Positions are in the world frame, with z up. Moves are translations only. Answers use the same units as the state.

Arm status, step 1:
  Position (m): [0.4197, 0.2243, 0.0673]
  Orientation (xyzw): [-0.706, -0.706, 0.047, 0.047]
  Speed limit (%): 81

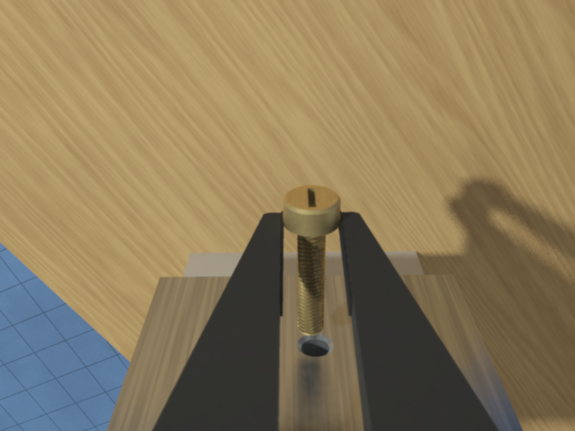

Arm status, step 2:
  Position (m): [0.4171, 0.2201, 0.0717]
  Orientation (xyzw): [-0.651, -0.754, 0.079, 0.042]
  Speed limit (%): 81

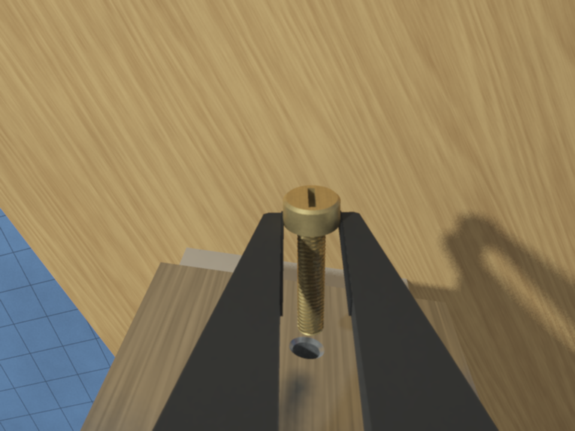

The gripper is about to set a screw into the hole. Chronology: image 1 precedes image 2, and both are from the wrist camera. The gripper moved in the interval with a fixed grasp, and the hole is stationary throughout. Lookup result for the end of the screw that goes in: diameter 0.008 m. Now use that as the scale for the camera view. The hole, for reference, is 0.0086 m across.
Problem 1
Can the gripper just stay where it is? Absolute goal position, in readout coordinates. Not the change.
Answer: [0.4171, 0.2201, 0.0717]
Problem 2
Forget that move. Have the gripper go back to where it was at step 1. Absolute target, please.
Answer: [0.4197, 0.2243, 0.0673]
